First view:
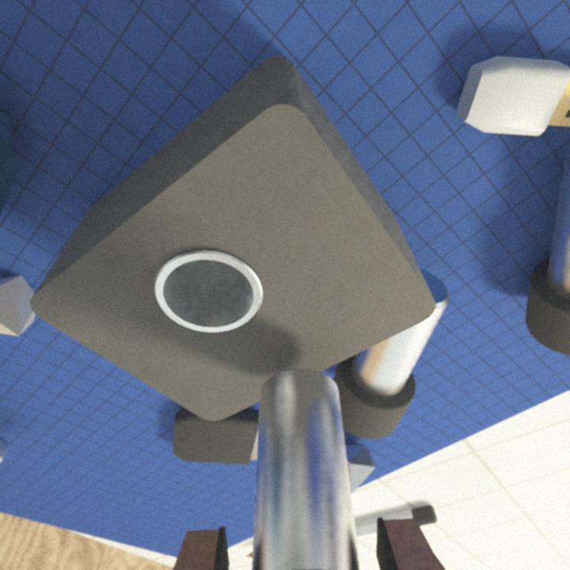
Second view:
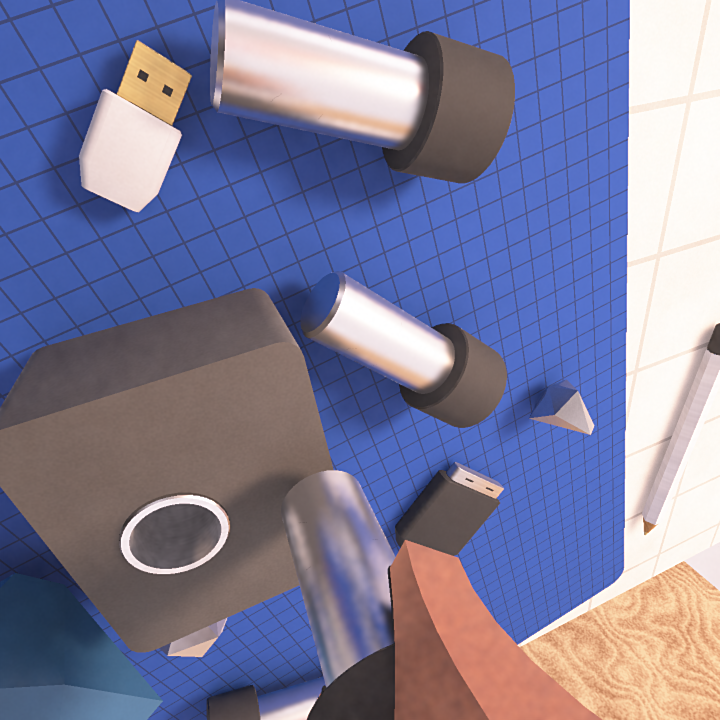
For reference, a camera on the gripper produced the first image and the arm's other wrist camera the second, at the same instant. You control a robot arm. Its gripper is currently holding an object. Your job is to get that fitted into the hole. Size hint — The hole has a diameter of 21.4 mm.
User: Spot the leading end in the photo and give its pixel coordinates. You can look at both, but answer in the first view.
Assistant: [299, 390]
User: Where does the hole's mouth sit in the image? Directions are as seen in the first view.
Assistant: [208, 295]
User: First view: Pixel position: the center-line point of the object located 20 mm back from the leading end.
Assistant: [301, 461]
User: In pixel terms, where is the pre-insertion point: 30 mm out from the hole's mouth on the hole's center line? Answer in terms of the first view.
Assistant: [192, 403]
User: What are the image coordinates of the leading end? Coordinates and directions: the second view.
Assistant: [321, 499]
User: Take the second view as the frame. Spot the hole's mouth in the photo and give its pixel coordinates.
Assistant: [176, 537]
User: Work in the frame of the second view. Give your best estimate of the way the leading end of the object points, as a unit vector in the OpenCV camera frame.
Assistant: [-0.34, -0.46, 0.82]
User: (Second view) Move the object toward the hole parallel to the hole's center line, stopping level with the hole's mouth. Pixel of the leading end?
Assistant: [313, 482]
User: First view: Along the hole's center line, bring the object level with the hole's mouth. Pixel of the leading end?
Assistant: [297, 370]
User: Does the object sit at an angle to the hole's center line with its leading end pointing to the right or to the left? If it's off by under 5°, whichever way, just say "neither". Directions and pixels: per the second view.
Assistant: neither
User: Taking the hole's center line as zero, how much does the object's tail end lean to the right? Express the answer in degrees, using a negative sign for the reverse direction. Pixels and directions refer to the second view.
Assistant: -1
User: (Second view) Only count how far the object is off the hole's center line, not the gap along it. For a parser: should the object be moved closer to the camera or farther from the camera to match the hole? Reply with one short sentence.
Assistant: It should be moved farther from the camera.
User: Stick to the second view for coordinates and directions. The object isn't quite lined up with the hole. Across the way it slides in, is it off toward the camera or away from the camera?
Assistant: toward
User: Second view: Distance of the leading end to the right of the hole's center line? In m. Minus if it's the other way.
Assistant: 0.0357
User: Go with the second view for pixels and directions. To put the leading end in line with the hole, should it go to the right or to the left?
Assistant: Left
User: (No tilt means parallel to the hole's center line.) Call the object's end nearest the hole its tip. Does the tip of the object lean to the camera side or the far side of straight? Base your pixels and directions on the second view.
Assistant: It leans to the camera side, by 2°.
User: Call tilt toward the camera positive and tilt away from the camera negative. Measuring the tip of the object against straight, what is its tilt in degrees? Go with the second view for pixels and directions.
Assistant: +2°
